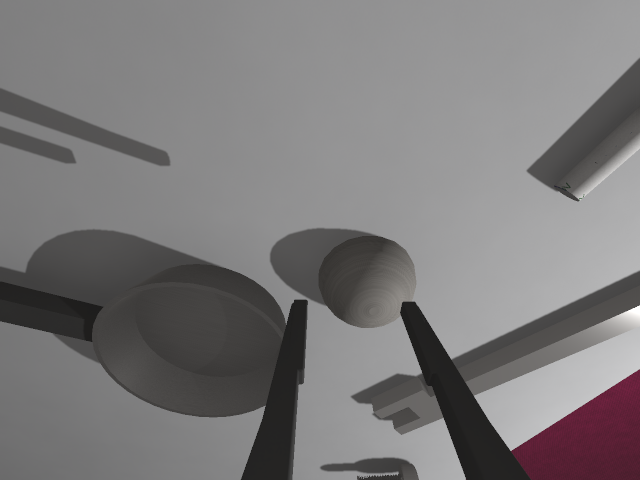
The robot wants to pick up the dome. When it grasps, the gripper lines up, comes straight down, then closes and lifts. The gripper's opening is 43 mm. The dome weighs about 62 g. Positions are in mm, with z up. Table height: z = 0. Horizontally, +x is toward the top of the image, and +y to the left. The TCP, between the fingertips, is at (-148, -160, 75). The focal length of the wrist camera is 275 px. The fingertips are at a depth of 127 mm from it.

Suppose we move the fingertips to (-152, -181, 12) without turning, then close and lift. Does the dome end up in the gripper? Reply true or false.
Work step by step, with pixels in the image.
Open fingertips: (342, 244) and (406, 246)
Their height above the table: 12 mm
Way in: clear.
The fingers overlap it by 4 mm from their tips.
They only catch its edge, so the first finger pushes it aside.
Answer: false

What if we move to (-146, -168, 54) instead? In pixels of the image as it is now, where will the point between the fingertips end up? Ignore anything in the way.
(365, 276)

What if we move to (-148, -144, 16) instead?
(318, 244)

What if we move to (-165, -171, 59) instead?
(367, 309)

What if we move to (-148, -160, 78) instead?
(355, 309)
